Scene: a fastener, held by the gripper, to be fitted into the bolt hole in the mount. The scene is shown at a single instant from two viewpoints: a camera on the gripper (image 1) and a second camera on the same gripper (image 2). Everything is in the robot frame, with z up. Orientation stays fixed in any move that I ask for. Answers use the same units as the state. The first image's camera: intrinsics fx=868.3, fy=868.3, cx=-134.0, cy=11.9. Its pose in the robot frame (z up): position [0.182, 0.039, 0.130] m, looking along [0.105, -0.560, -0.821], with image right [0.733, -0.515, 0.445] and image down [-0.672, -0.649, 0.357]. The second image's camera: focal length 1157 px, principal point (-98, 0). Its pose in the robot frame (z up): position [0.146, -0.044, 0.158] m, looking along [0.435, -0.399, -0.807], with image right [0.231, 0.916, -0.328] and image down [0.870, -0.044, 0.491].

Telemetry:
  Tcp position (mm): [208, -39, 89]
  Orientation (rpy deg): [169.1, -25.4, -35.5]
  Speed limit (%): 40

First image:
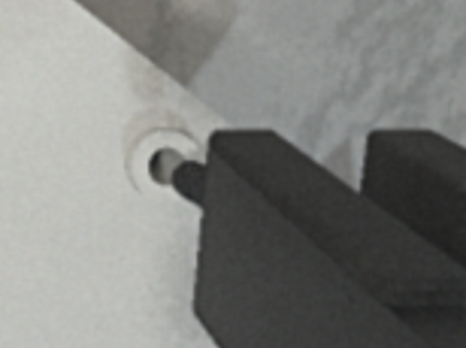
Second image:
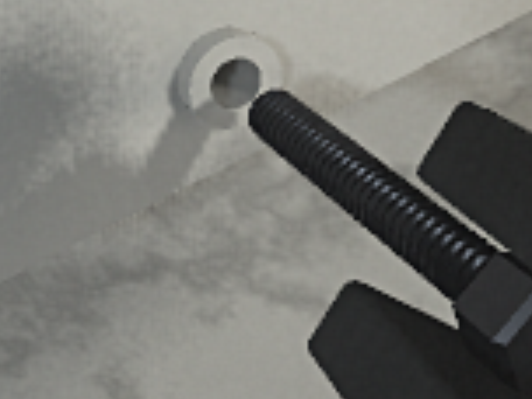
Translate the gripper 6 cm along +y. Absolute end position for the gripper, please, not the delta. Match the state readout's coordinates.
[208, 21, 89]
